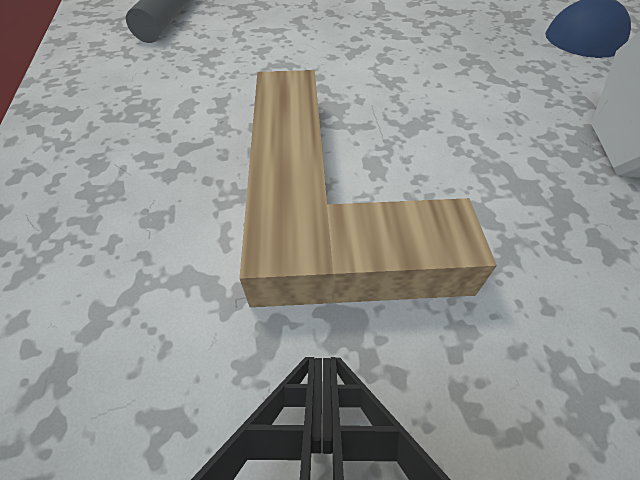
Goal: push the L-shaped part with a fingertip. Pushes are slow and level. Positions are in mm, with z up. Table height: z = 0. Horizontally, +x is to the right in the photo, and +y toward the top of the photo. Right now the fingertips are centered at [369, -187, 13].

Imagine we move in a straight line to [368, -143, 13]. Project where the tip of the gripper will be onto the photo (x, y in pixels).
[318, 241]

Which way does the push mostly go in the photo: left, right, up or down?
up

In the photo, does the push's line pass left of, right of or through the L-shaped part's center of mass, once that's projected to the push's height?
Through it

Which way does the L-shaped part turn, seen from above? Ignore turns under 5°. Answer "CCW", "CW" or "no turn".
no turn

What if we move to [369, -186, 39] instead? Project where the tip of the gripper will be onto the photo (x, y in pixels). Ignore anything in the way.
[322, 325]

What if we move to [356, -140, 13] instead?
[285, 235]

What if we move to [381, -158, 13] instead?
[357, 276]

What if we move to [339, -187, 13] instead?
[217, 363]
